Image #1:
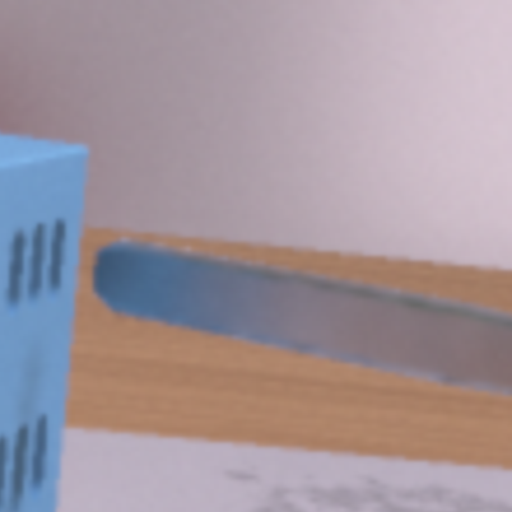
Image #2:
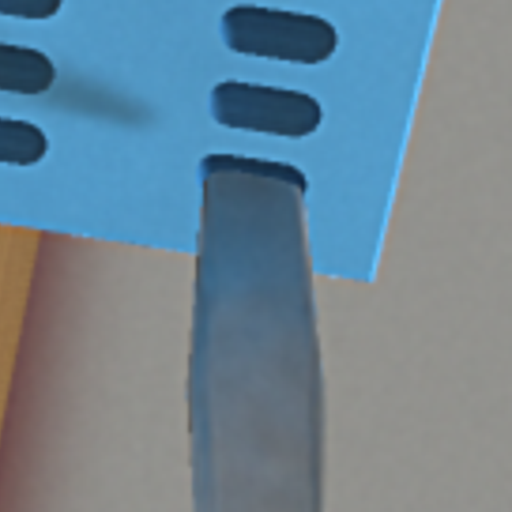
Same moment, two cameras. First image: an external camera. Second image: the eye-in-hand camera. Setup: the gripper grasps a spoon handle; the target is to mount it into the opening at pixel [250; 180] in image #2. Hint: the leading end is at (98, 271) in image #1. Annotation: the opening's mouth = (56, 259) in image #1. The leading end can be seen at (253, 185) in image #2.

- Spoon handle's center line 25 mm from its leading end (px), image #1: (242, 300)
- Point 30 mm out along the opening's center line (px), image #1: (247, 292)
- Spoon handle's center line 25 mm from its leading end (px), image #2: (254, 257)
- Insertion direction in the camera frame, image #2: [0.07, -0.57, 0.82]
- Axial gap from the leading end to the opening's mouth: 8.3 mm
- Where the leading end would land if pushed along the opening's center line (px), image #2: (257, 147)
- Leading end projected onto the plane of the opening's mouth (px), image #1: (47, 262)
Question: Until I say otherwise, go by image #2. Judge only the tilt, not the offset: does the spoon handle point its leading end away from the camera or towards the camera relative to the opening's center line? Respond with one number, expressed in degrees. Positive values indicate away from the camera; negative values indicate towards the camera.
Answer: 17
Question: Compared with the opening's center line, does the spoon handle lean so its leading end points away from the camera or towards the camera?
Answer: Away
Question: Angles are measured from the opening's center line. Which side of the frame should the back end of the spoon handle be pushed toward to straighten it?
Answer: Left
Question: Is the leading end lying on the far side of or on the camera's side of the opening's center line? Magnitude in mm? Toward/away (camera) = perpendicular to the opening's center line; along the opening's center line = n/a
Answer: 4.8 mm to the camera's side
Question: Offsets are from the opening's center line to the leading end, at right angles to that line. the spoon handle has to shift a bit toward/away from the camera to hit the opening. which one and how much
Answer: away, 4.8 mm
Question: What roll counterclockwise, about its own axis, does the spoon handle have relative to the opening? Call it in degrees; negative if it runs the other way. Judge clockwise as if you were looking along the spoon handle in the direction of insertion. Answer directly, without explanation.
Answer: -1
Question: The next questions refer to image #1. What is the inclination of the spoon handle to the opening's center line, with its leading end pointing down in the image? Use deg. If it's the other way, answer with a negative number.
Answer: -1
